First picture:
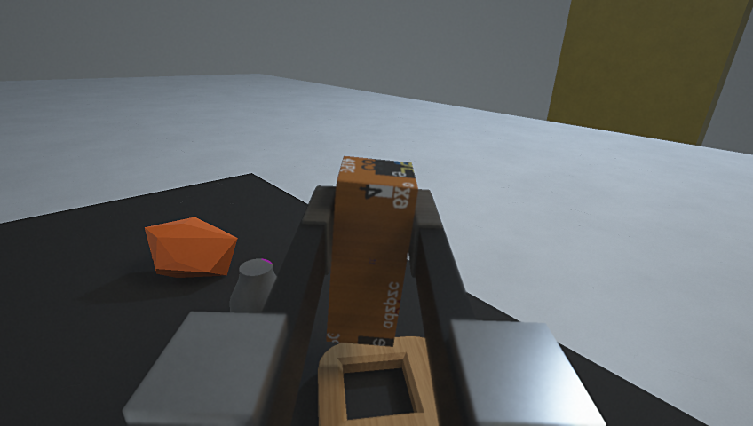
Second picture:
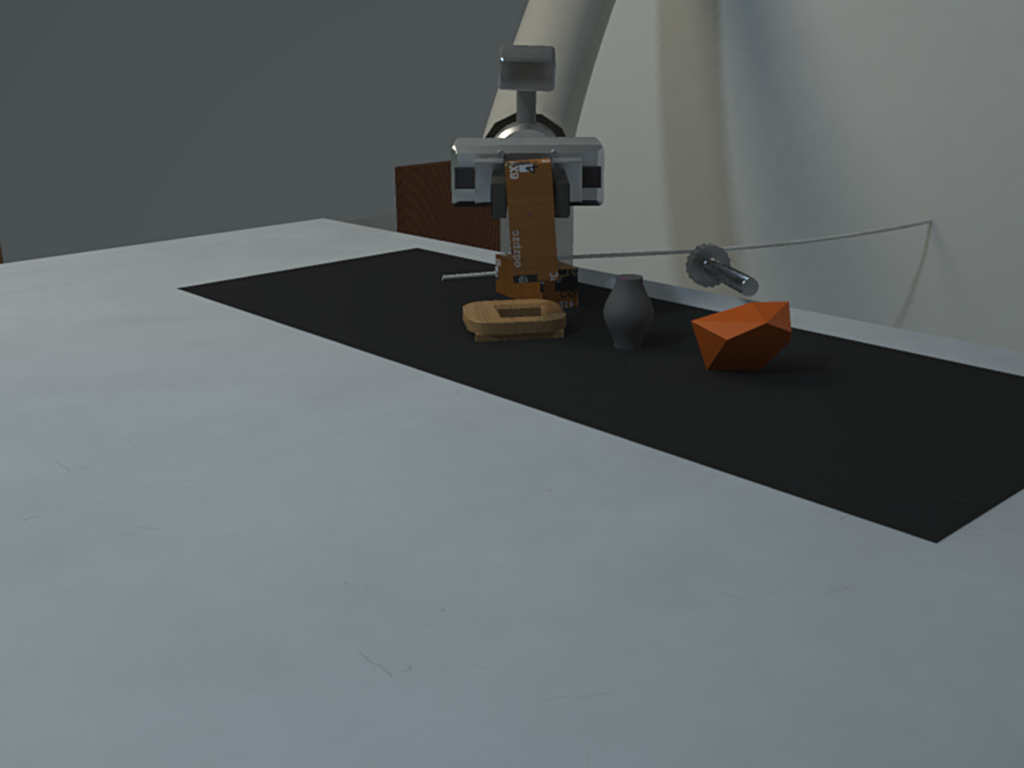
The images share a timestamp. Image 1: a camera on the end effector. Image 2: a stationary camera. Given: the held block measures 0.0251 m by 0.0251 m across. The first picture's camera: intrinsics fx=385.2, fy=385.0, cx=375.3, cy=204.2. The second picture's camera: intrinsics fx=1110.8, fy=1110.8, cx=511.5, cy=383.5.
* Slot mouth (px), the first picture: [377, 383]
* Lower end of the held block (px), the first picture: [361, 321]
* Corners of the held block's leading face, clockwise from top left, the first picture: [333, 299], [391, 304], [393, 347], [326, 342]
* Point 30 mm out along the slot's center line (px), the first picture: [380, 323]
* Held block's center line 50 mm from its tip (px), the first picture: [373, 209]
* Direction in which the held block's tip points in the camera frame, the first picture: [-0.10, 0.91, 0.41]
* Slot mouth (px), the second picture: [522, 310]
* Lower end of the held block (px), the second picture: [535, 277]
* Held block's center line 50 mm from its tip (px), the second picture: [529, 188]
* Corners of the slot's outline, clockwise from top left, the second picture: [496, 305], [541, 304], [549, 314], [503, 316]
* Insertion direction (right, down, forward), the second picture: [0.01, 0.95, 0.30]
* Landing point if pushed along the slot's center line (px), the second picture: [535, 314]
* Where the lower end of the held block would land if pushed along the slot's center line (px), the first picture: [360, 362]
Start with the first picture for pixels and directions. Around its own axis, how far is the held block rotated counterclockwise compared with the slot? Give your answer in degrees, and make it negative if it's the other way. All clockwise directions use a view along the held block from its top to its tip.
-9
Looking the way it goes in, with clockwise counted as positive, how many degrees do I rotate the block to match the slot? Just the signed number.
-9
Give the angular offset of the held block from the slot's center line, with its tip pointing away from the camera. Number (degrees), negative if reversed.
1
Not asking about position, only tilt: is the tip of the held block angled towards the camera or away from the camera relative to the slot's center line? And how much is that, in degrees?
Away, 1 degree
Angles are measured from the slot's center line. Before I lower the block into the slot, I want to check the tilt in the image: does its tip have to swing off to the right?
Yes
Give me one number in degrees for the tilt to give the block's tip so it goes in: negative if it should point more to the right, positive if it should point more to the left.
-4°
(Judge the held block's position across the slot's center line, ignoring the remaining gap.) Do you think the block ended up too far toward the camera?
No
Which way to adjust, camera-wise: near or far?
Near.
